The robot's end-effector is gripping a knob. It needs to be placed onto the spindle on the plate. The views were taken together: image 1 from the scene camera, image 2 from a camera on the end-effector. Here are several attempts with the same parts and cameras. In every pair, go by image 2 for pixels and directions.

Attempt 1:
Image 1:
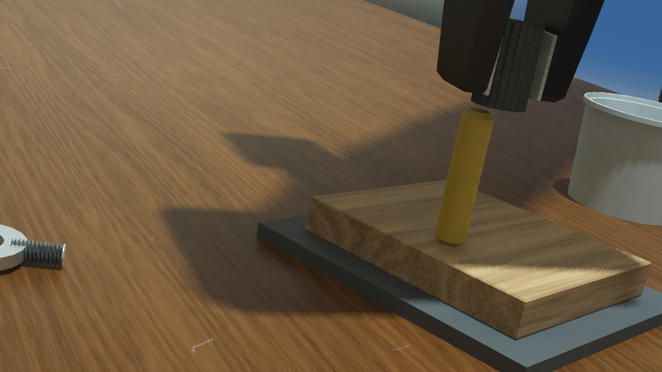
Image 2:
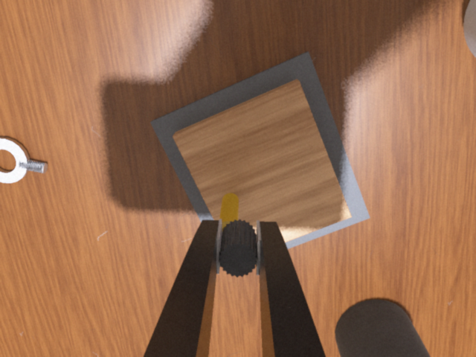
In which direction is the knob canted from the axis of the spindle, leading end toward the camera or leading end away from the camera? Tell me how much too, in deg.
away, 1°
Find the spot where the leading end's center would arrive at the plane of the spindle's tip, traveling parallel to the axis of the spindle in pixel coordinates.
[239, 232]

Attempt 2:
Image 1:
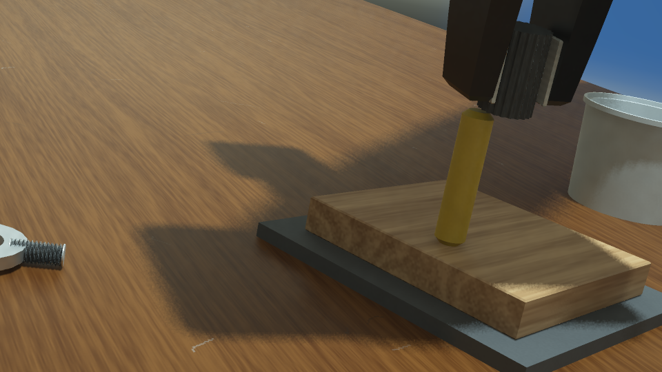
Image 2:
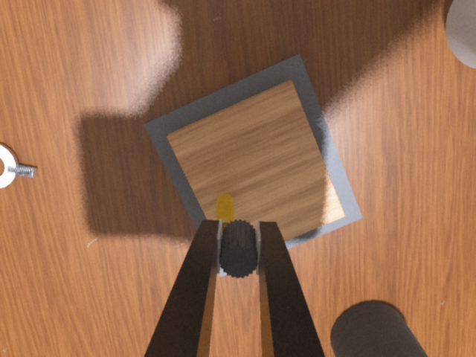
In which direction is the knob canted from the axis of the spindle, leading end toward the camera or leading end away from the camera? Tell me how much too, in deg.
toward, 5°
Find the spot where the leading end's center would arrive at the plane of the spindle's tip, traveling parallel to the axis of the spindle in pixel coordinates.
[239, 233]

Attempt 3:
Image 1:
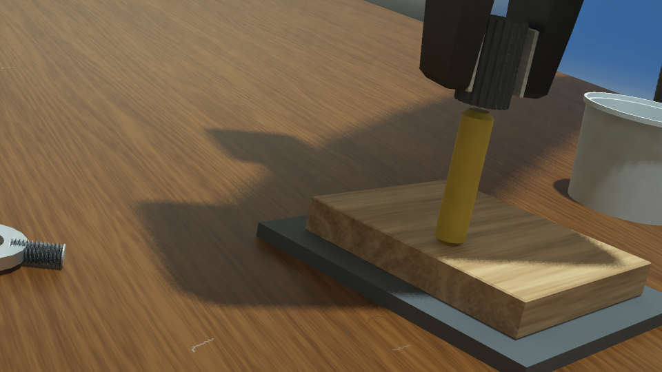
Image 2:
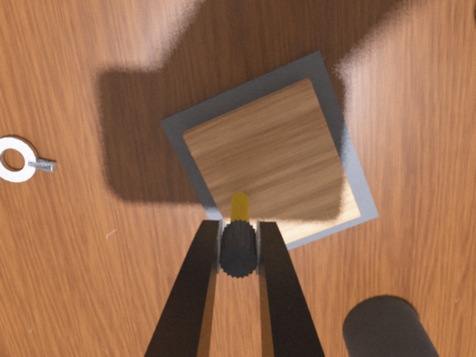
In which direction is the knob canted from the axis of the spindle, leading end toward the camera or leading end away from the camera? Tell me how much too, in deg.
0°
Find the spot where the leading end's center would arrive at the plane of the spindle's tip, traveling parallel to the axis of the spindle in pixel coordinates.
[239, 232]
